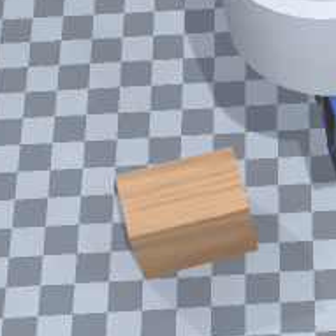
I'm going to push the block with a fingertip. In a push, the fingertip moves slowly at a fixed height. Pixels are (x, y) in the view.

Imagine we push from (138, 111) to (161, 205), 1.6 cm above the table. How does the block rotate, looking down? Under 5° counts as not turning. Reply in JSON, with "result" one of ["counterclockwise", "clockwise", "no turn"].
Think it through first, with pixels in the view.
In the view, it goes mostly down.
The center of mass is at (188, 213).
The push's line passes left of the center of mass.
Pushing down, left of the center of mass, turns it counterclockwise.
Answer: {"result": "counterclockwise"}
